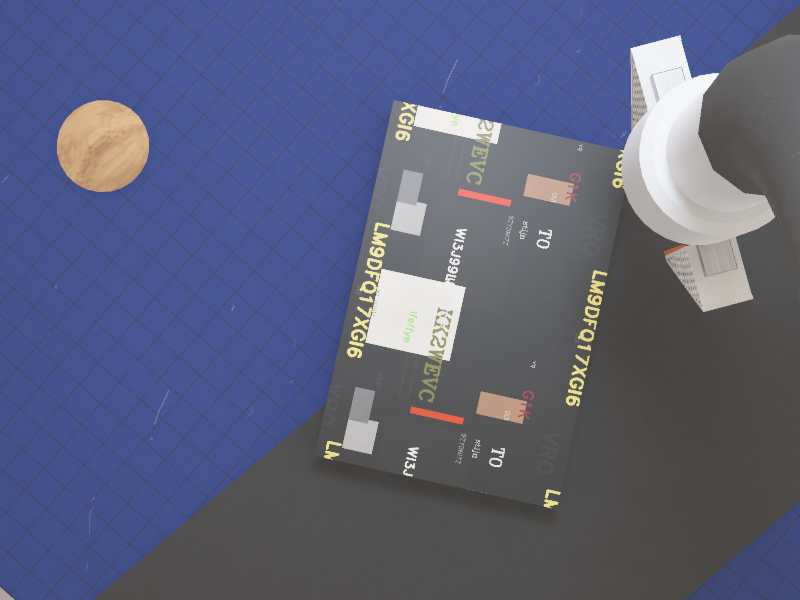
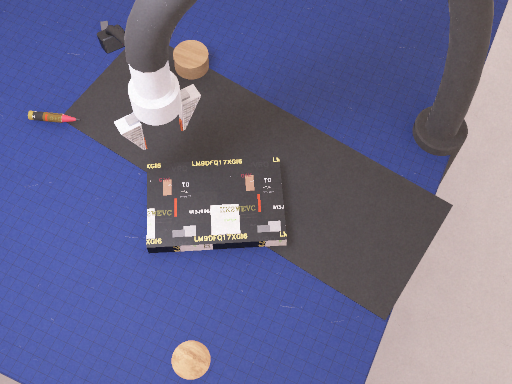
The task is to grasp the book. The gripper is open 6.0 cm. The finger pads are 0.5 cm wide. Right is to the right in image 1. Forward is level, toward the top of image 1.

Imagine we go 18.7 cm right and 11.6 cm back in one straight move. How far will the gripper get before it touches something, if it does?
All the way
